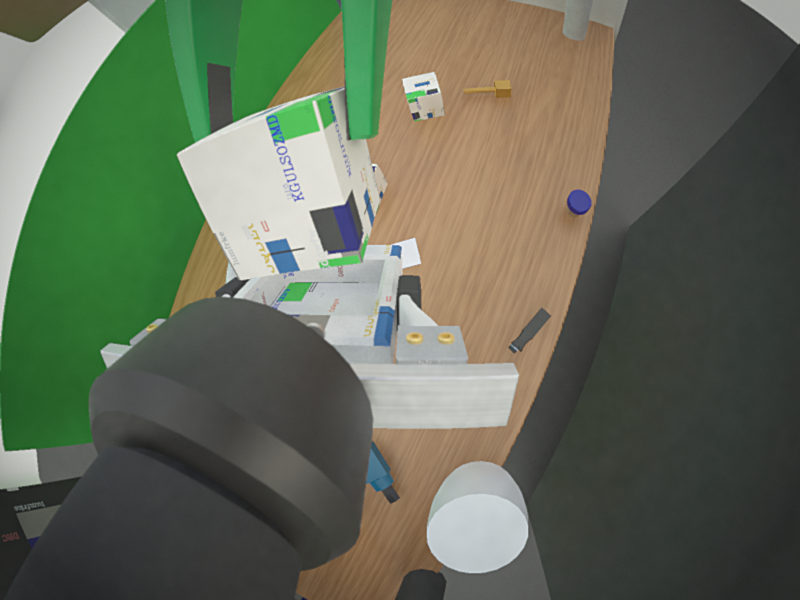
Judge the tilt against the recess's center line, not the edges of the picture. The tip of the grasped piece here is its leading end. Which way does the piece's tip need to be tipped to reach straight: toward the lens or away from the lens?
Toward the lens, by 9°.

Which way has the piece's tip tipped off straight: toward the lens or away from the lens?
Away from the lens, by 9°.

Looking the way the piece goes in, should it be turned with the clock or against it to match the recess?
Against it

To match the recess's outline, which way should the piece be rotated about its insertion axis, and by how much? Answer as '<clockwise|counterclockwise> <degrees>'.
counterclockwise 2

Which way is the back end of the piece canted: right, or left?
It's canted left.
